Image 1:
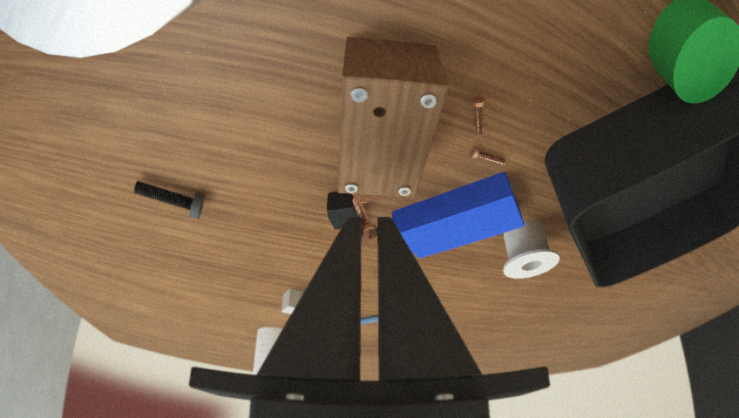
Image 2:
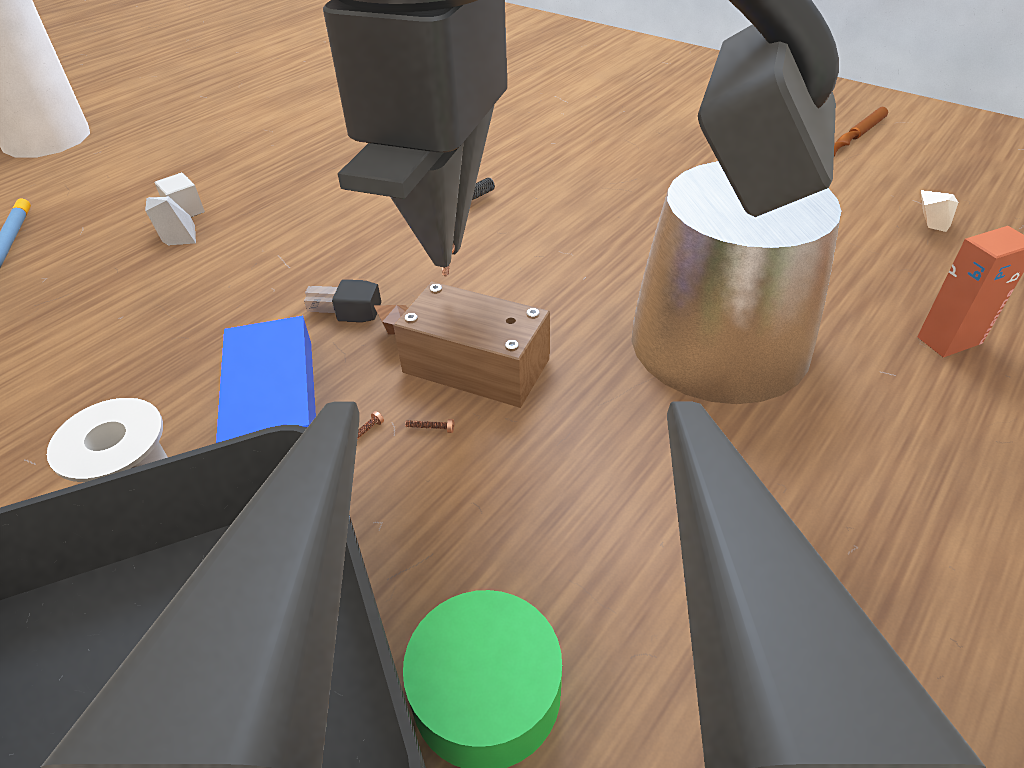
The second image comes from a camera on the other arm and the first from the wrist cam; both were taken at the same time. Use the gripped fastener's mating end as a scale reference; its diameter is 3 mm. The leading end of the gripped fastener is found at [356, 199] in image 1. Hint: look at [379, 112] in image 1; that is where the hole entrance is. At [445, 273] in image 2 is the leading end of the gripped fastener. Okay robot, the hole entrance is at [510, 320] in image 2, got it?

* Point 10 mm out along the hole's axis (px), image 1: [380, 132]
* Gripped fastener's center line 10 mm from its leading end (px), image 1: [363, 216]
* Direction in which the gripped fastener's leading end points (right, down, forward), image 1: [-0.27, -0.61, 0.75]
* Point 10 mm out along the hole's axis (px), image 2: [510, 301]
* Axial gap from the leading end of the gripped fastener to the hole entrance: 12 mm
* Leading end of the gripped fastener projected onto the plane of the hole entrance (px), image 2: [447, 295]
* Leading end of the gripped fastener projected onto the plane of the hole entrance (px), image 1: [356, 175]
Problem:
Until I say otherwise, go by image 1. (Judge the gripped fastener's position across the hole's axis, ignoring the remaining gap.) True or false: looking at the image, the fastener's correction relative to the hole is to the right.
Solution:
True
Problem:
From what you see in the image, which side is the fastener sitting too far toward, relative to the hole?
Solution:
The left
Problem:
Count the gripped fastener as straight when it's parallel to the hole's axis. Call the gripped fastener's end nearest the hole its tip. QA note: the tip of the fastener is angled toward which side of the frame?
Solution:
Left
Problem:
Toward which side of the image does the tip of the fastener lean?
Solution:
Left
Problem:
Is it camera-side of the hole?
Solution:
No.
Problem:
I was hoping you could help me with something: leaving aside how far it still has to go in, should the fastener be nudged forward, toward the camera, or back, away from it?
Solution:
forward
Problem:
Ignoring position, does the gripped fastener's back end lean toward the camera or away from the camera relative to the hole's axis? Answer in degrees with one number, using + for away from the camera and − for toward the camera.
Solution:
-15.5
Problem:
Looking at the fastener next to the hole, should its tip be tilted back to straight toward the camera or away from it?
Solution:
Its tip should be tilted back toward the camera.
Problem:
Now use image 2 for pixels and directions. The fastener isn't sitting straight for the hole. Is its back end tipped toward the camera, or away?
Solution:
Toward
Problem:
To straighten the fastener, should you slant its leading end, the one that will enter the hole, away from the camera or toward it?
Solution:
toward
